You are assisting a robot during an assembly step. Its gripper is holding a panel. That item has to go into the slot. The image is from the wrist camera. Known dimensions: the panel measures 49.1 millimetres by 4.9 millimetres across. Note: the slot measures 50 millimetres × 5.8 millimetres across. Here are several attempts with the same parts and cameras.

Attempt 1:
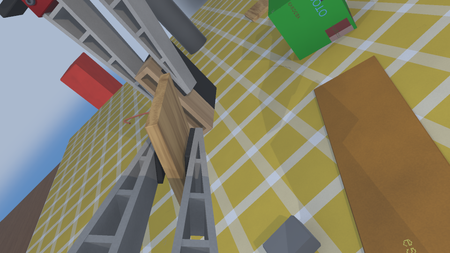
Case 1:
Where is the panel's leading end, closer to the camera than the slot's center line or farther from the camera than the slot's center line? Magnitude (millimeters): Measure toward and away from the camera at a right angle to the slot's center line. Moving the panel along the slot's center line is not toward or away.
Closer, 4.0 mm
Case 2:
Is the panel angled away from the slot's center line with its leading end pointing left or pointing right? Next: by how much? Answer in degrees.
Left, 3.8°
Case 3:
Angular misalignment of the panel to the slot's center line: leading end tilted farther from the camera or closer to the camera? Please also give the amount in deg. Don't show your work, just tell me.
Farther, 6.9°
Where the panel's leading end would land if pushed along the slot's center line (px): [183, 101]

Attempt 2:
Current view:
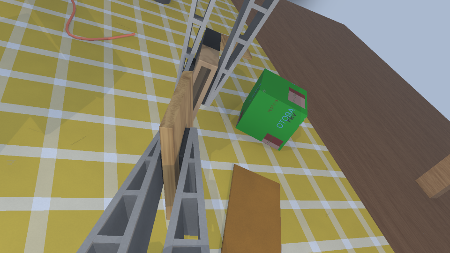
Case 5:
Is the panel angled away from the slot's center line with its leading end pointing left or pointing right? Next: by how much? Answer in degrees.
Right, 1.7°
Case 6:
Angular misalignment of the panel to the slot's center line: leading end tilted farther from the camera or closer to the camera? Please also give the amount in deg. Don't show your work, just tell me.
Farther, 3.0°
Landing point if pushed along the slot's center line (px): [190, 103]

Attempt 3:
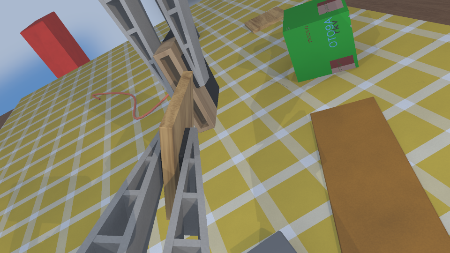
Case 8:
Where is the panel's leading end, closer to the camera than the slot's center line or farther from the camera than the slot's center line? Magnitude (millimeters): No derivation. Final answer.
Farther, 4.4 mm
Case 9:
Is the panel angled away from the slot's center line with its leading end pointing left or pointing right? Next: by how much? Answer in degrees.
Right, 1.2°
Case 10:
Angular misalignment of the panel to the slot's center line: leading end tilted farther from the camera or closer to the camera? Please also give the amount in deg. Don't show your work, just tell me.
Farther, 1.5°
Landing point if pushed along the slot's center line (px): [191, 103]

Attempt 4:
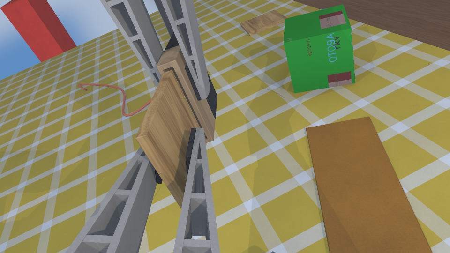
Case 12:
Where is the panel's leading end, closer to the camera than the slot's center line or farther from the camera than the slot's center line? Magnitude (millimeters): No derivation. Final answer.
Farther, 0.3 mm
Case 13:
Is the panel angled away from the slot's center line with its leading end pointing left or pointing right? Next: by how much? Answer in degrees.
Left, 0.2°
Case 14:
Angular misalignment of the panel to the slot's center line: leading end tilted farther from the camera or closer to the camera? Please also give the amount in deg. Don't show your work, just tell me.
Closer, 0.2°
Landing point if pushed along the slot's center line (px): [187, 107]

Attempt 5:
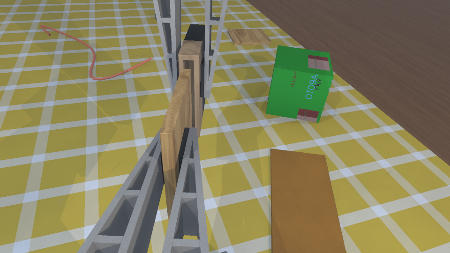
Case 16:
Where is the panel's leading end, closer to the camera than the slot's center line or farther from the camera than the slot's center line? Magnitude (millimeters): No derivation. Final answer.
0.0 mm
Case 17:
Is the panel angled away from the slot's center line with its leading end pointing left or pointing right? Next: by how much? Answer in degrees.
0.0°
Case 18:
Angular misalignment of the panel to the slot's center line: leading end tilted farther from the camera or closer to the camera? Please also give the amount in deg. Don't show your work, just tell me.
0.0°
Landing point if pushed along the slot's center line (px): [189, 99]

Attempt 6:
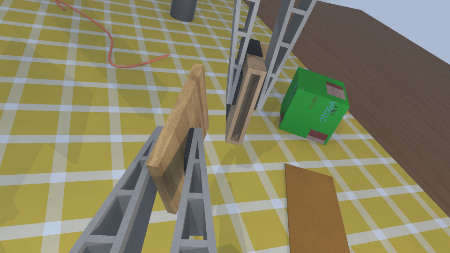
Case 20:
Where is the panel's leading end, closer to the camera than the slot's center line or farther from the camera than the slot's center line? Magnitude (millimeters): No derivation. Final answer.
Closer, 18.7 mm
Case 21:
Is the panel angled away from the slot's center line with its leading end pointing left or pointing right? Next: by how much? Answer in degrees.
Right, 13.5°
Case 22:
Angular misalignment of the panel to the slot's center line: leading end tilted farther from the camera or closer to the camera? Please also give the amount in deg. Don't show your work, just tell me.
Closer, 20.5°
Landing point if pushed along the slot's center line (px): [205, 81]

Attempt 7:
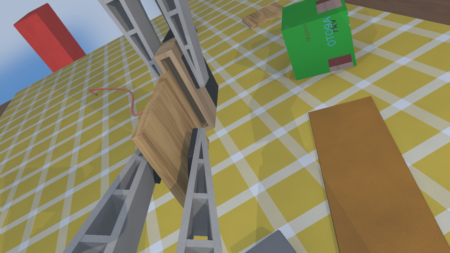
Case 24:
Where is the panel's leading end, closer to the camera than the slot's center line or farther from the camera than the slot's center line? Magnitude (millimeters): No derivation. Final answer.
Farther, 2.4 mm
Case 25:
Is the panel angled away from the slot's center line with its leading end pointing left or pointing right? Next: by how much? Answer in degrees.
0.0°
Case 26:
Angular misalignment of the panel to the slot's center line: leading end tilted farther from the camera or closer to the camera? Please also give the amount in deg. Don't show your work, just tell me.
0.0°
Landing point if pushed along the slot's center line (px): [189, 99]

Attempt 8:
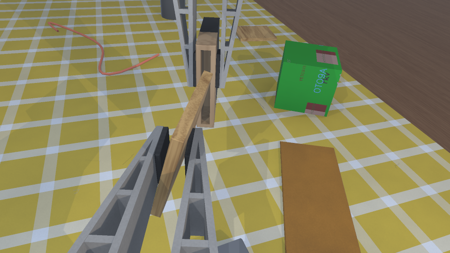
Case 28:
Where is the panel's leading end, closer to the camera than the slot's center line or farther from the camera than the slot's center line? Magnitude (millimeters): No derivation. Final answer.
Farther, 3.0 mm
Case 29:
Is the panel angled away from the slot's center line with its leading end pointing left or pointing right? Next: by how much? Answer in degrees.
Right, 7.4°
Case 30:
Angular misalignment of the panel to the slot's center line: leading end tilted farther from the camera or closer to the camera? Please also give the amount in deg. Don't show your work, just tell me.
Closer, 3.1°
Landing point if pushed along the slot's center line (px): [199, 93]
